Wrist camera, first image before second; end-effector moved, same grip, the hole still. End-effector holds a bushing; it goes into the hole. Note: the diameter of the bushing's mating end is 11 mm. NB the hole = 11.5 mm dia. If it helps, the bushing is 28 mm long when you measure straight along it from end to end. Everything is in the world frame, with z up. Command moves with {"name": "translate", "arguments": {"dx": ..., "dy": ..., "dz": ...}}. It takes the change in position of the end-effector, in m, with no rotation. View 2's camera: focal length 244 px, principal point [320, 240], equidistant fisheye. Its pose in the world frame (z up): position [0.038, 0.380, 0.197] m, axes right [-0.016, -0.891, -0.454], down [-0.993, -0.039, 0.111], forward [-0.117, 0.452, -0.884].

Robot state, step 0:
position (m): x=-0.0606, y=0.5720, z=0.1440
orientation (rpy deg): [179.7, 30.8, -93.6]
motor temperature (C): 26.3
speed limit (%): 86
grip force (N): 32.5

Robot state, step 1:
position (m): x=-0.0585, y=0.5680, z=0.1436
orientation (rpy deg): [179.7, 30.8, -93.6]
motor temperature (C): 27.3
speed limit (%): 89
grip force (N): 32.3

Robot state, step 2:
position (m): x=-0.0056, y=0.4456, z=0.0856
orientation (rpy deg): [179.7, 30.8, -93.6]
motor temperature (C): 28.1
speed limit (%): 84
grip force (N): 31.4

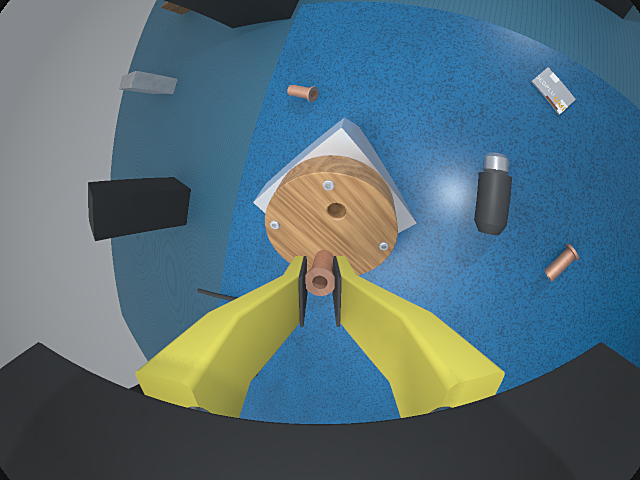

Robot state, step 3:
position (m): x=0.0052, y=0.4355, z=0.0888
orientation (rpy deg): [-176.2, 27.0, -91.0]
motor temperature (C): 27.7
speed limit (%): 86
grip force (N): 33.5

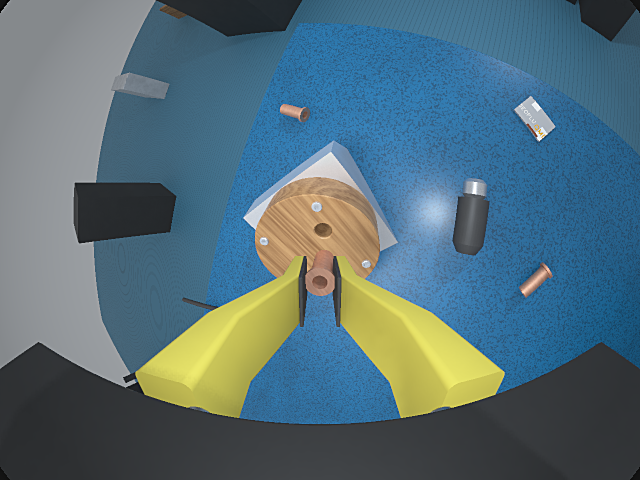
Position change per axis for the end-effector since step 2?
x=0.0108, y=-0.0101, z=0.0032
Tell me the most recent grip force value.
33.5 N
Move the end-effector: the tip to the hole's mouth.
{"name": "translate", "arguments": {"dx": 0.0138, "dy": 0.0106, "dz": -0.0204}}
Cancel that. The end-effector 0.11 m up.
{"name": "translate", "arguments": {"dx": 0.0000, "dy": 0.0000, "dz": 0.1100}}
